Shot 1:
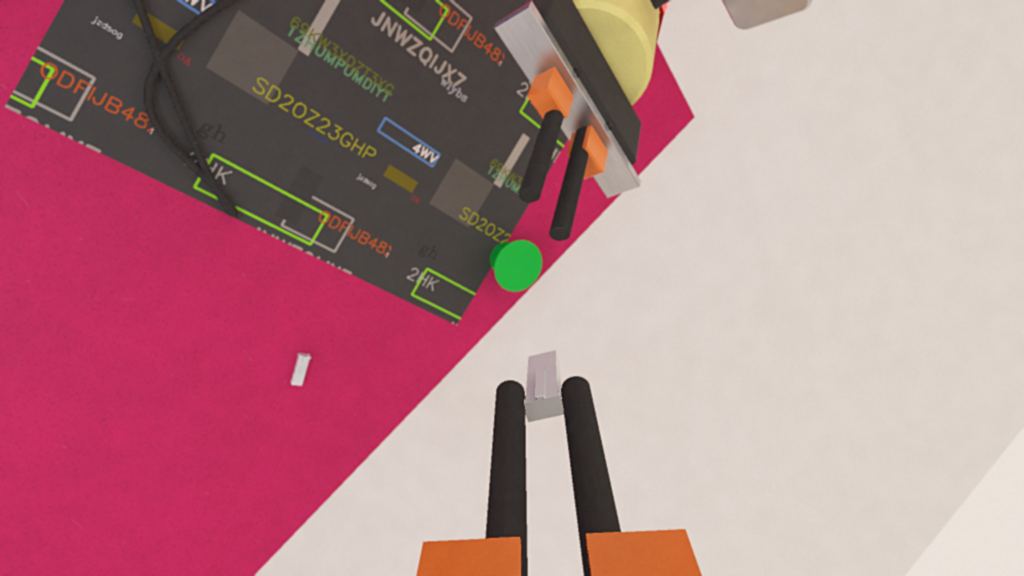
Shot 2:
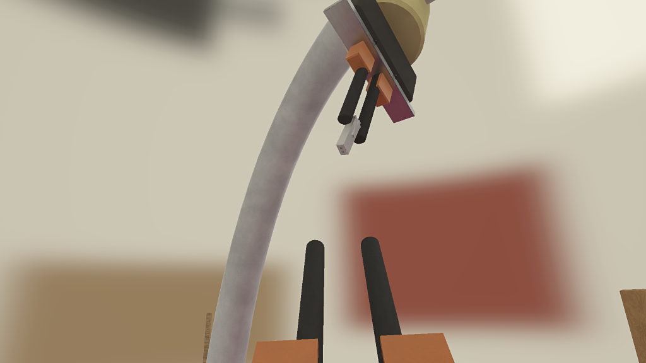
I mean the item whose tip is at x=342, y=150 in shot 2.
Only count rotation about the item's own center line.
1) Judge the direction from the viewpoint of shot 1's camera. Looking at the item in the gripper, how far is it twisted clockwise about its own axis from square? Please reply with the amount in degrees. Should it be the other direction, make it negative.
-12
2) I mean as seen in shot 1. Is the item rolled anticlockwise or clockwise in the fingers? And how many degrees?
12 degrees anticlockwise
